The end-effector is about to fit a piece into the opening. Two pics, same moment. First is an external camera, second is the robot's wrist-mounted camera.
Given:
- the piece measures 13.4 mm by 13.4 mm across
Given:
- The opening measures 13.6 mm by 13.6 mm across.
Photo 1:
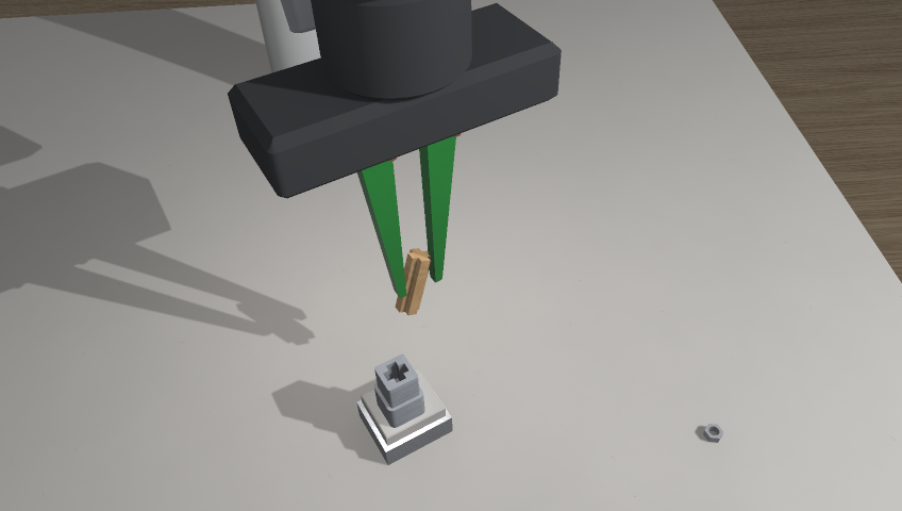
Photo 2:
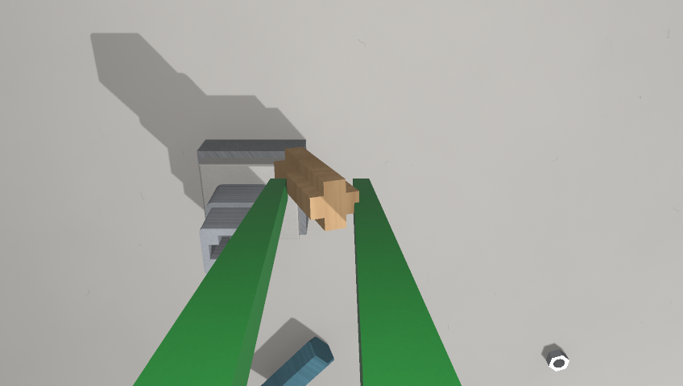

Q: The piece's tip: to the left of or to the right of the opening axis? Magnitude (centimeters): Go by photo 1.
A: 1.09 cm right
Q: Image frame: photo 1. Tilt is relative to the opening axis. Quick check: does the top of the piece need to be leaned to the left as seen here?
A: Yes.
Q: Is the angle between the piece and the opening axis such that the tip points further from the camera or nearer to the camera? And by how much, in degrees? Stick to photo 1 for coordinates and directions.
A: 14° nearer
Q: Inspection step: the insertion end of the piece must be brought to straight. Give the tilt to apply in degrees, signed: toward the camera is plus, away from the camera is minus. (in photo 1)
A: -14°
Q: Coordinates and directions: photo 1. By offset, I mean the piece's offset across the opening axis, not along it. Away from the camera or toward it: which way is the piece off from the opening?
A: away
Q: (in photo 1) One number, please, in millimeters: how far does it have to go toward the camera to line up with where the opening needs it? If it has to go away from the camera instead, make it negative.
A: +41.5 mm
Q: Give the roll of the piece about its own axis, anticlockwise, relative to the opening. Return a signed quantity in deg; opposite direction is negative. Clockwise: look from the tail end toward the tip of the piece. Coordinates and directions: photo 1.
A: 0
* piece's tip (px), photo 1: (407, 308)
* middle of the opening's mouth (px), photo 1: (396, 372)
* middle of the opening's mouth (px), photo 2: (228, 252)
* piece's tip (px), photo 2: (294, 167)
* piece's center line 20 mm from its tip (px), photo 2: (313, 185)
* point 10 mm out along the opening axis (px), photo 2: (222, 267)
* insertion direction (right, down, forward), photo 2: [0.00, -0.42, 0.91]
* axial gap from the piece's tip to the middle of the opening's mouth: 0.49 cm
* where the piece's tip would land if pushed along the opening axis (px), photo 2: (295, 162)
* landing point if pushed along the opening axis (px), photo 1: (407, 313)
